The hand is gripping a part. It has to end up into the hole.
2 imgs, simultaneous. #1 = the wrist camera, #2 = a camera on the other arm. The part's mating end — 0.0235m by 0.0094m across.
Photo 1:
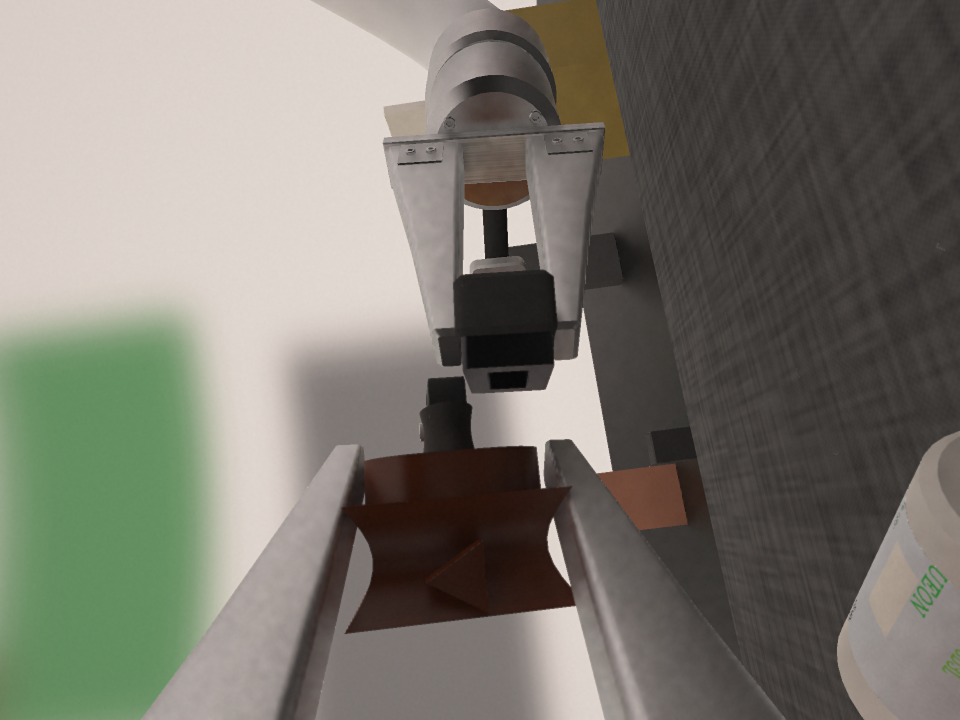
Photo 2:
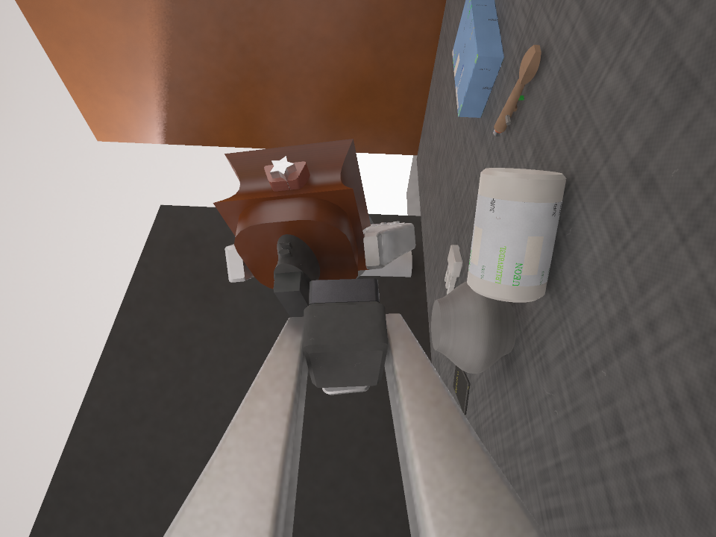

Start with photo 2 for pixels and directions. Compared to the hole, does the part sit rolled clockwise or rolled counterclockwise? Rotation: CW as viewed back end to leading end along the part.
clockwise
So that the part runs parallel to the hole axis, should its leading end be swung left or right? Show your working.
Leading end at (295, 306)
50 mm back along its center line: (304, 199)
If it were straight, that would be at (299, 199)
The difference has a component of 5.1 px right
At about 2.4 px/mm, that's 5.1 / 2.4 = 2.1 mm
Its back end leans asin(2.1 / 50) = 2° that way, so its leading end points left
=> right
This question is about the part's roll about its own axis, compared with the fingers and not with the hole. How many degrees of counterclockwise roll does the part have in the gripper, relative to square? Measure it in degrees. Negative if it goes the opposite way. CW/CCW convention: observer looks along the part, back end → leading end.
-4
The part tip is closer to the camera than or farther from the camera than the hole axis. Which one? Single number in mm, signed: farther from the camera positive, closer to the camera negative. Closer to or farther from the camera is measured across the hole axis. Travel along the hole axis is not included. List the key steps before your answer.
Photo 2: leading end at (295, 306), hole at (344, 304)
Photo 1: leading end at (443, 385), hole at (508, 380)
Let g be the gap along the axis, d the offset away from photo 2's camera, and s the offset to the right in photo 2
s ≈ -17.3 mm
In photo 2 it looks 0.1 mm out along the axis: 0.89 g - 0.45 d - 0.03 s = 0.1
In photo 1 it looks 0.4 mm out along the axis: 0.98 g - 0.18 d - 0.01 s = 0.4
Solving: g = 0.6 mm, d = 2.2 mm
=> +2.2
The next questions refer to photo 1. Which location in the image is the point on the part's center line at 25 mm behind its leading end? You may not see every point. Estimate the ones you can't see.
(450, 480)
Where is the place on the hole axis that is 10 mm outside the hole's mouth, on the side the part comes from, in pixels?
(510, 417)
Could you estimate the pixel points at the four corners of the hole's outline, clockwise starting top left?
(488, 372), (528, 370), (526, 387), (491, 389)
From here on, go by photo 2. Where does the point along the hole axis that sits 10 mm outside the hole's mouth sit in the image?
(343, 280)
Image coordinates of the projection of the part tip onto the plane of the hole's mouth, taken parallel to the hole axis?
(295, 307)
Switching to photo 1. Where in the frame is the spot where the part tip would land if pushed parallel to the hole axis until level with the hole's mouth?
(443, 383)
